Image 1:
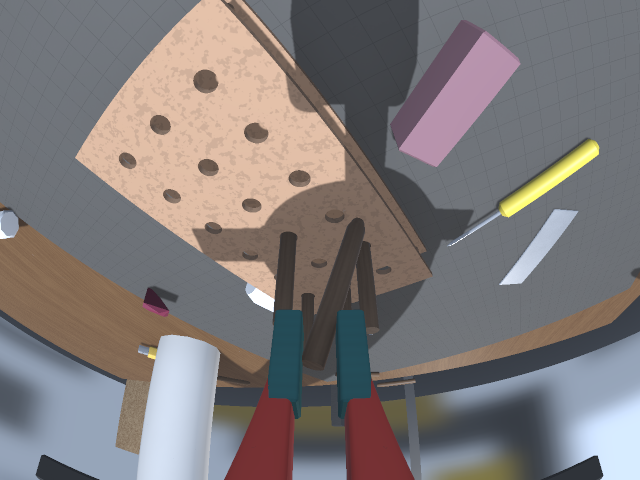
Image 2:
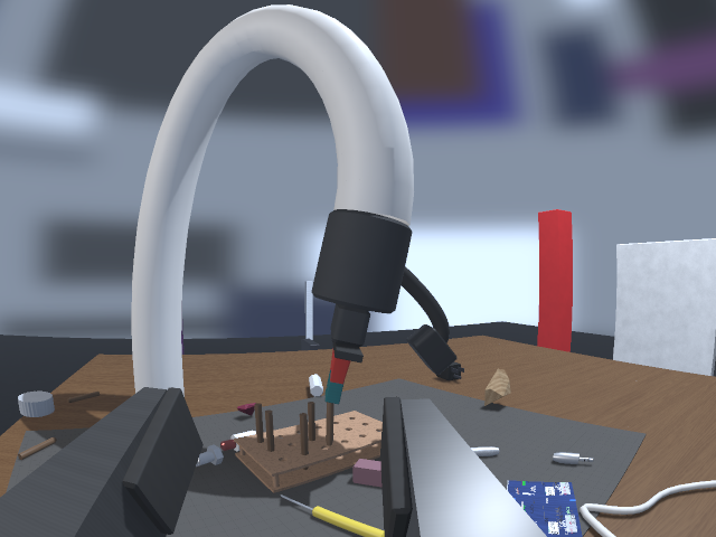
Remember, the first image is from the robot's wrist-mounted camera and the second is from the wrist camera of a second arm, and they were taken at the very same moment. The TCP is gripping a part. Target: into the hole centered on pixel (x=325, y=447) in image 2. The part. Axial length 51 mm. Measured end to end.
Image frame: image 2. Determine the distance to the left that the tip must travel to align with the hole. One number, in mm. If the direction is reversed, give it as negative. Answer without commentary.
3.4
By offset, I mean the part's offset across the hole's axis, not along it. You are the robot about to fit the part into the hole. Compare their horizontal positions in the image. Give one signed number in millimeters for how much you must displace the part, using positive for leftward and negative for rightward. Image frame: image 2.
+3.4 mm
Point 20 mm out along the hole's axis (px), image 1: [336, 262]
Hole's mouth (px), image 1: [334, 216]
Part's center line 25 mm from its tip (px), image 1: [339, 281]
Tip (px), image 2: [329, 445]
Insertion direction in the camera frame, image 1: [0.00, -0.77, 0.63]
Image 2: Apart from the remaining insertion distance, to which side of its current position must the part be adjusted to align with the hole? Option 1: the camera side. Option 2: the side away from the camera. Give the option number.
2
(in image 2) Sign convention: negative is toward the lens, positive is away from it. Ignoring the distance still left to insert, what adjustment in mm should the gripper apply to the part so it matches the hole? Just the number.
7.6
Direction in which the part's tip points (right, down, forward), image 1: [0.29, -0.71, 0.64]
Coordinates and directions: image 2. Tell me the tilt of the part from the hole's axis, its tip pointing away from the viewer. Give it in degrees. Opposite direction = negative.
-17
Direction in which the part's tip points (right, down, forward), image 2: [-0.02, 0.95, -0.31]
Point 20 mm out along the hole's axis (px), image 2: [324, 426]
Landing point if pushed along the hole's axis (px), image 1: [356, 210]
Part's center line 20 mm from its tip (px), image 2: [329, 422]
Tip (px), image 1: [358, 222]
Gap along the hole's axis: 5.8 mm
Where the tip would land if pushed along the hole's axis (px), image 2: [329, 451]
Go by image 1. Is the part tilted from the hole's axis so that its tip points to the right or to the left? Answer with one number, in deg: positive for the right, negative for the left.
16
